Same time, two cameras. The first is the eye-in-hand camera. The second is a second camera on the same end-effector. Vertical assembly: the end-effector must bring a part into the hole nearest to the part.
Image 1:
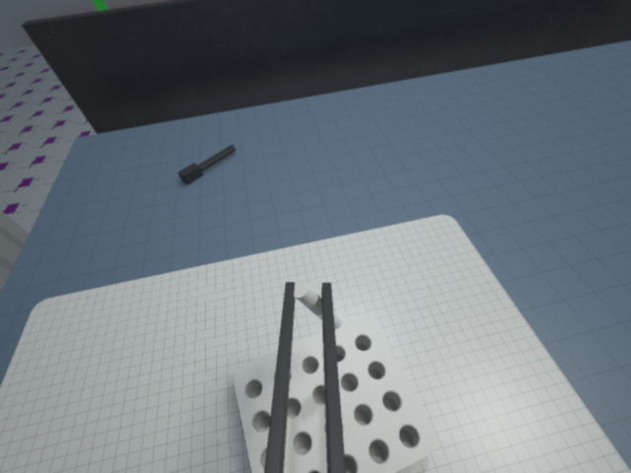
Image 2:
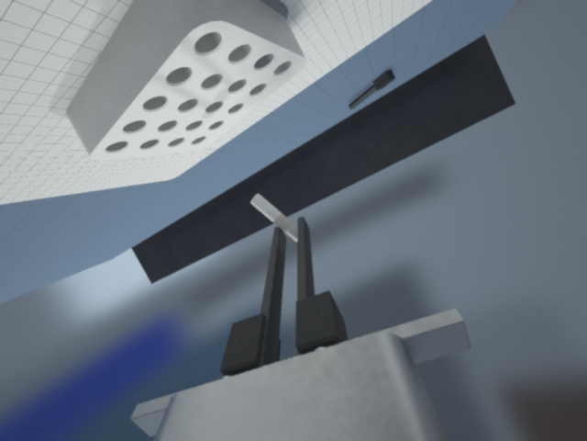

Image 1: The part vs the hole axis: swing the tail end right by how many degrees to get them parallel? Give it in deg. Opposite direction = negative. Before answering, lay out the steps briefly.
Leading end at (335, 322)
30 mm back along its center line: (311, 300)
If it were straight, that would be at (334, 297)
The difference has a component of 23.3 px left
At about 2.01 px/mm, that's 23.3 / 2.01 = 11.6 mm
Its tail end leans asin(11.6 / 30) = 23° that way, so its leading end points right
Answer: 23
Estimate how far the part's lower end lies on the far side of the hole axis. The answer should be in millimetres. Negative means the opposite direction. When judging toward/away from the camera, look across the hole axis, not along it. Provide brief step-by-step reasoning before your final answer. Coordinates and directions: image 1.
Image 1: leading end at (335, 322), hole at (336, 353)
Image 2: leading end at (254, 198), hole at (216, 125)
Let g be the gap along the axis, d the offset away from image 1's camera, and s the offset to the right in image 1
s ≈ -0.1 mm
In image 1 it looks 16.4 mm out along the axis: 0.31 g + 0.95 d = 16.4
In image 2 it looks 52.8 mm out along the axis: 0.95 g + 0.31 d + 0.08 s = 52.8
Solving: g = 55.9 mm, d = -1.0 mm
Answer: -1.0
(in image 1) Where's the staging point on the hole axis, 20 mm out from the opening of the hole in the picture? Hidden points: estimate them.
(336, 343)
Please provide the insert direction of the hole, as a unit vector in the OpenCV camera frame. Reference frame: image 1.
[0.07, 0.63, 0.77]
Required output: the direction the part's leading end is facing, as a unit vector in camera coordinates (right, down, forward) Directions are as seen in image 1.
[0.45, 0.57, 0.69]
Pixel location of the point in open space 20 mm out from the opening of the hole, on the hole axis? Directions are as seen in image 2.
(230, 151)
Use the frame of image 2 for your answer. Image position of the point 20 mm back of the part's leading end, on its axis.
(276, 216)
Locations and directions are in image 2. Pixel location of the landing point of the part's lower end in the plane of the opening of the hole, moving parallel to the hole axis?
(216, 125)
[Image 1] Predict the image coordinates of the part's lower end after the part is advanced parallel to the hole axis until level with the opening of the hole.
(336, 355)
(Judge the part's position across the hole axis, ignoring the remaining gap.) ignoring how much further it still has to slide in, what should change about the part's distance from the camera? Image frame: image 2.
make it farther
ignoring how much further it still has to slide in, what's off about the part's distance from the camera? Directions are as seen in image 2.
it's too close
